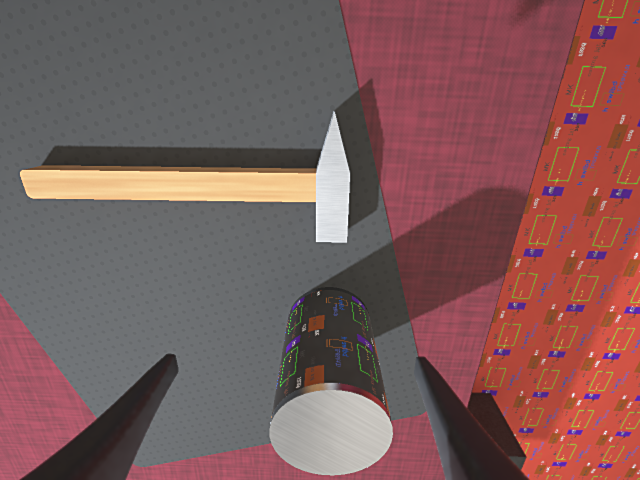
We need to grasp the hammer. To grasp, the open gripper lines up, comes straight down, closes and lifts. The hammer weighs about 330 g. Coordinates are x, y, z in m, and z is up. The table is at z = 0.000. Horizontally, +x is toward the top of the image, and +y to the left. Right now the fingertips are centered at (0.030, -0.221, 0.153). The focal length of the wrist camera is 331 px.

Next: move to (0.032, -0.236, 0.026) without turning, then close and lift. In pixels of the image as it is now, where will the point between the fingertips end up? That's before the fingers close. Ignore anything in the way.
(330, 231)

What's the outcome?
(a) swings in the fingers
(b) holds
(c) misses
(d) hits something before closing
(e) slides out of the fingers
c
